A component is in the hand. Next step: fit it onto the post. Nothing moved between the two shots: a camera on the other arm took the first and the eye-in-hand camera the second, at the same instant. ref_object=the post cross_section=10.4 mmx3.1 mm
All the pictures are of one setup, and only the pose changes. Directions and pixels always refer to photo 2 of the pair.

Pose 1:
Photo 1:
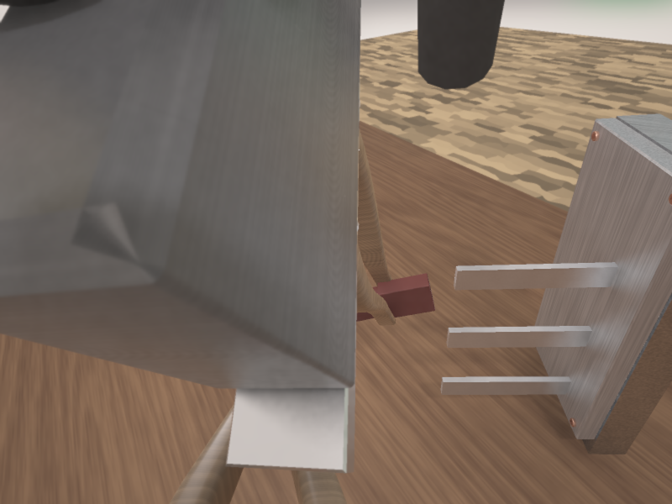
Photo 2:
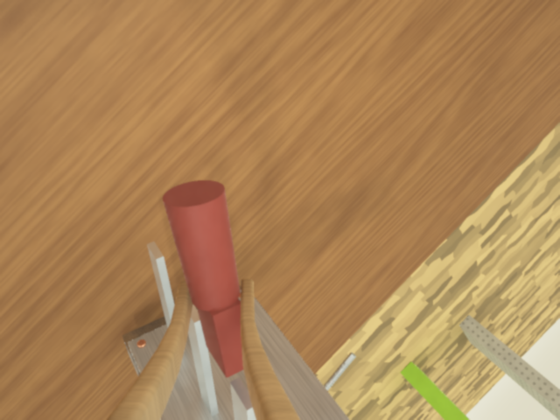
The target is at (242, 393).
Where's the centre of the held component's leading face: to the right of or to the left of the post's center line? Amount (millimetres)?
left, 2.8 mm
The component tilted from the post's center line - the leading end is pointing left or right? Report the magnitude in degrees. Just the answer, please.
right, 4.2 deg
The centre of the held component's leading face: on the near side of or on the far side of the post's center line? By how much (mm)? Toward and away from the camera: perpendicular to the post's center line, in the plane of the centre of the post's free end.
far side, 6.9 mm
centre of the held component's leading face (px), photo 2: (228, 355)

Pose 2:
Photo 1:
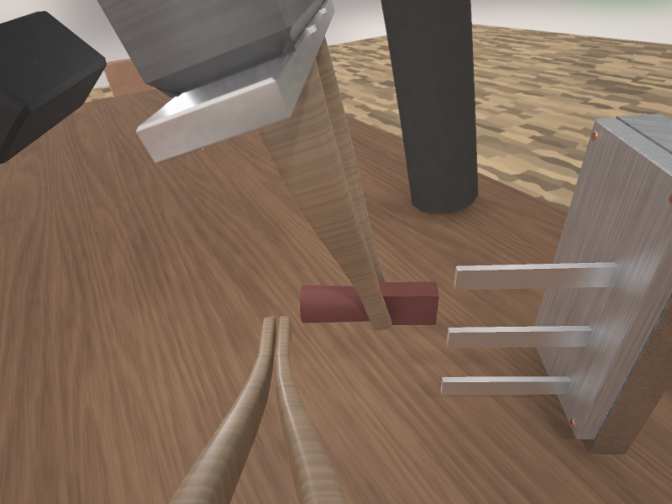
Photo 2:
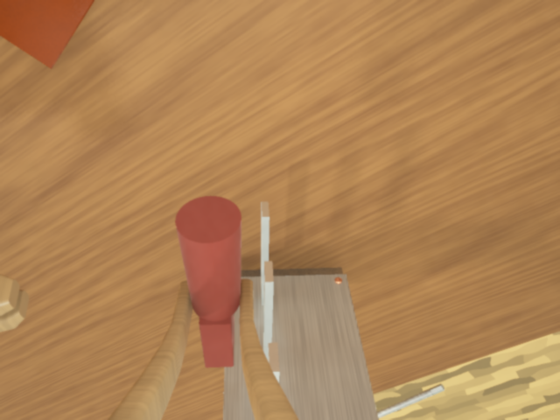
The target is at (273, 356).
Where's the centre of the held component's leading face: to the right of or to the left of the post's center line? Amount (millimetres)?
left, 16.3 mm
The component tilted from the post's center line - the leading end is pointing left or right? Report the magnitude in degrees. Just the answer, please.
left, 0.4 deg
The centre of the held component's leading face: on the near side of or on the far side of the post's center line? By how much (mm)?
near side, 0.7 mm
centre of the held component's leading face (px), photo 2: (220, 343)

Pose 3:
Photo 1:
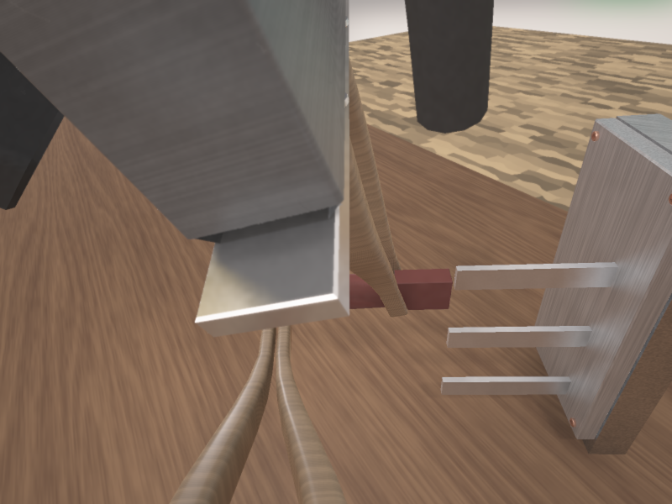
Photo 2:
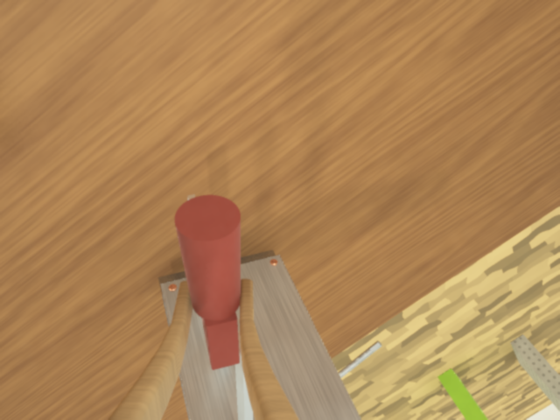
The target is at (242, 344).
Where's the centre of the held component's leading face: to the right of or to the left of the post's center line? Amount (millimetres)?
left, 6.6 mm
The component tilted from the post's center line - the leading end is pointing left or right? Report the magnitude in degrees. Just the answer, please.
right, 0.5 deg
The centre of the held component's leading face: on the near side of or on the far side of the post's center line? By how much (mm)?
near side, 1.5 mm
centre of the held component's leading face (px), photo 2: (221, 344)

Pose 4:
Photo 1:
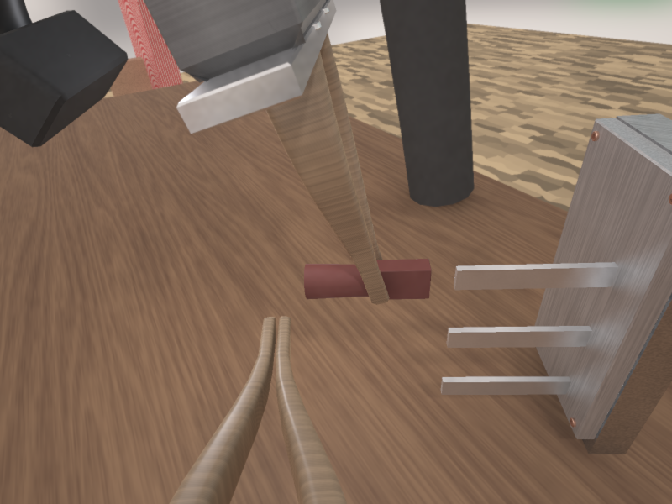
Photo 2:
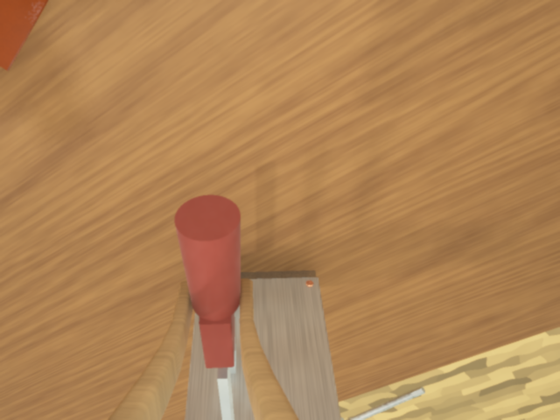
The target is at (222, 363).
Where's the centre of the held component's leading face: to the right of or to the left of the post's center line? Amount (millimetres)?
0.0 mm
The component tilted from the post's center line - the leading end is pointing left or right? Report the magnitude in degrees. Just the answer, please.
0.0 deg
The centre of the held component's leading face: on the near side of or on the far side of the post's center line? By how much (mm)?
0.0 mm
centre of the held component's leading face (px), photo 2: (220, 344)

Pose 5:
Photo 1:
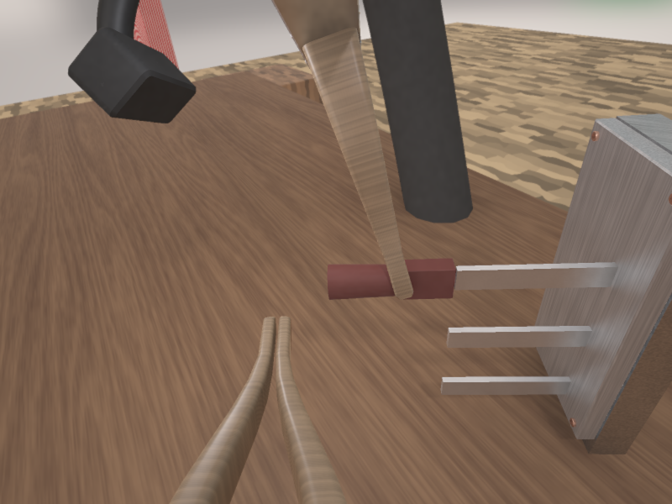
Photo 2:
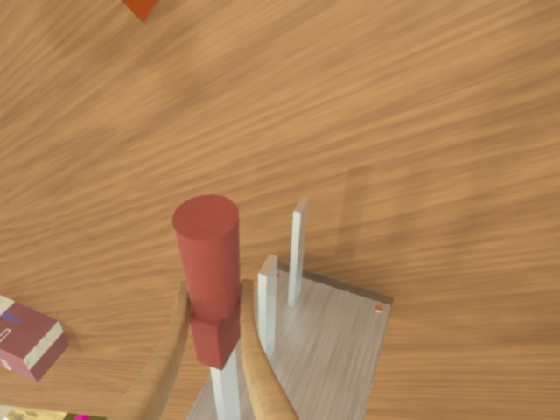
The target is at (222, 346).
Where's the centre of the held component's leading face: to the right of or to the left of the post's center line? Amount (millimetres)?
0.0 mm
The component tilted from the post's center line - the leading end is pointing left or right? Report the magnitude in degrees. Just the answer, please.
right, 0.5 deg
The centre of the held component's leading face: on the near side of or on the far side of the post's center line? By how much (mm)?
0.0 mm
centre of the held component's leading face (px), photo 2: (221, 344)

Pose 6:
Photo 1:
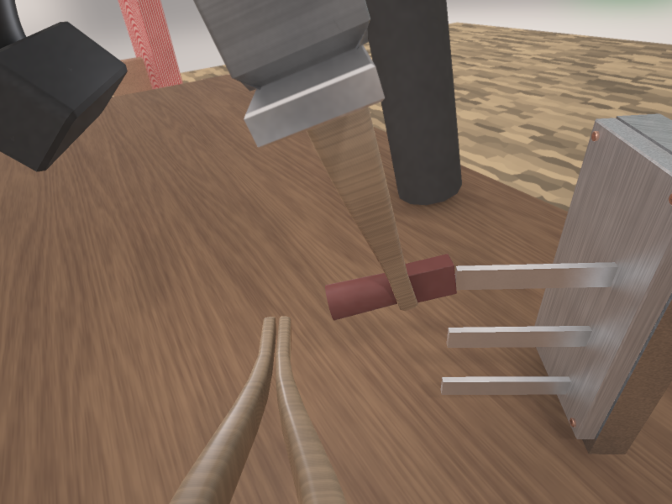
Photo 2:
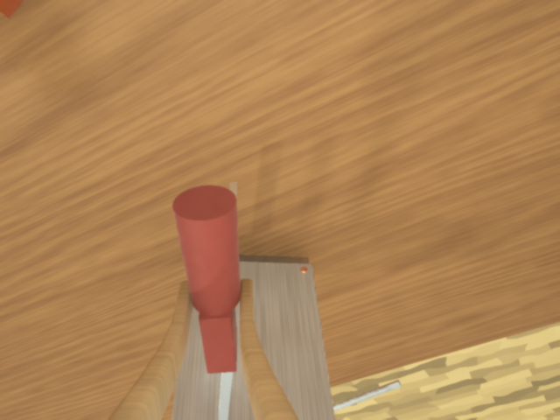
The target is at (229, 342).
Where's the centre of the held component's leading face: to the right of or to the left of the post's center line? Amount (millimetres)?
left, 1.7 mm
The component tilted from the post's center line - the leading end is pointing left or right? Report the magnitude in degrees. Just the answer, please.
right, 7.6 deg
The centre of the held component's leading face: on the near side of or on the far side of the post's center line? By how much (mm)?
near side, 4.1 mm
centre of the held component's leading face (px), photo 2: (222, 351)
